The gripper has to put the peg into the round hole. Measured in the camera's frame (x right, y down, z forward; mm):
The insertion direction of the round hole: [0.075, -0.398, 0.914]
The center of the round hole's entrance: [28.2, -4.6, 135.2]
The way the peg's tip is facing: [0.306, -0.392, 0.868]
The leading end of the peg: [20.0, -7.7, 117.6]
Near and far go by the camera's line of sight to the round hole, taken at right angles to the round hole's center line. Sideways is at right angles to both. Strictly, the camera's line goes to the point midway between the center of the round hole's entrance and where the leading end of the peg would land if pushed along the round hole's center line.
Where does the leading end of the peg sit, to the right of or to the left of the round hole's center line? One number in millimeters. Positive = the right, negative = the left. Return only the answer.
-3.5

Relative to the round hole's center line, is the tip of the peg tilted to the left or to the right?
Right

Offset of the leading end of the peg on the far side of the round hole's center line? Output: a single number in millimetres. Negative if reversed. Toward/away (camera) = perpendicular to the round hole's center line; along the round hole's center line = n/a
-11.6
